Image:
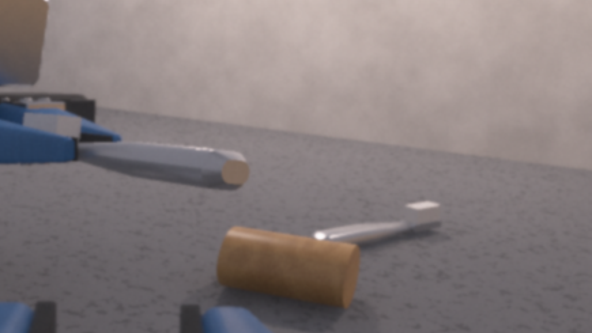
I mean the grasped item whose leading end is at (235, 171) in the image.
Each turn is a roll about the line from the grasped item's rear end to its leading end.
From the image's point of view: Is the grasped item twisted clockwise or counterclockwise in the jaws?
clockwise
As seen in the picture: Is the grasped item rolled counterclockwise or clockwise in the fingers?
clockwise
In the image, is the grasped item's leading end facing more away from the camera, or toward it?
toward
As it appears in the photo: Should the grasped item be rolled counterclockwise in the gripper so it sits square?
yes
